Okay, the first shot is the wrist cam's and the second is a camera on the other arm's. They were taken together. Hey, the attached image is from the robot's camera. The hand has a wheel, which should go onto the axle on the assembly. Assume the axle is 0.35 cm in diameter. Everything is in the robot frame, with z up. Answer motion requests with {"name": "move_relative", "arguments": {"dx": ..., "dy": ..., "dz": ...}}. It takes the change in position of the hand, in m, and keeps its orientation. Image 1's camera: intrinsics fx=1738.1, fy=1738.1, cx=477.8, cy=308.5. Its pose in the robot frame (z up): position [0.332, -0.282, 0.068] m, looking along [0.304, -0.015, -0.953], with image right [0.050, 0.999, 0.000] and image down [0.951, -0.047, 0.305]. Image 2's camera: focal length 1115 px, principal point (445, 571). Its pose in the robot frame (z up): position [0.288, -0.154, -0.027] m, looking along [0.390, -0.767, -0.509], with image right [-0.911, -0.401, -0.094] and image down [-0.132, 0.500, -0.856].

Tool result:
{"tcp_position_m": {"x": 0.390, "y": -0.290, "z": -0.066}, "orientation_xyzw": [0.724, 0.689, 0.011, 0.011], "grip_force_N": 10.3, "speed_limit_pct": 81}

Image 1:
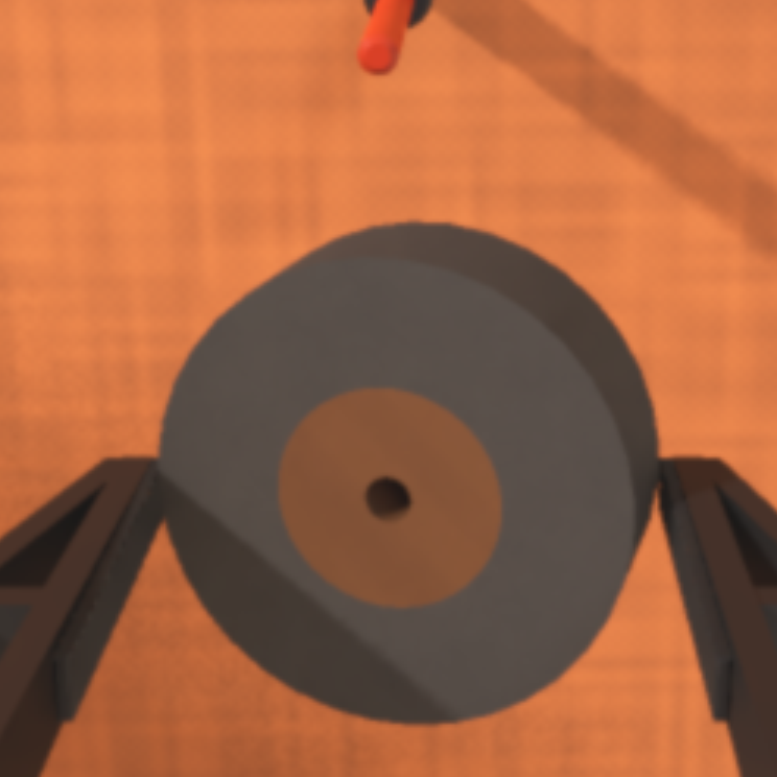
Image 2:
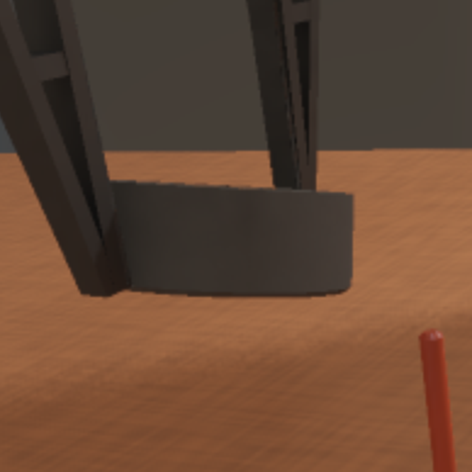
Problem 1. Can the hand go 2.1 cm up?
{"name": "move_relative", "arguments": {"dx": 0.000, "dy": 0.000, "dz": 0.021}}
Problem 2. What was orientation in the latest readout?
[0.724, 0.689, 0.011, 0.011]
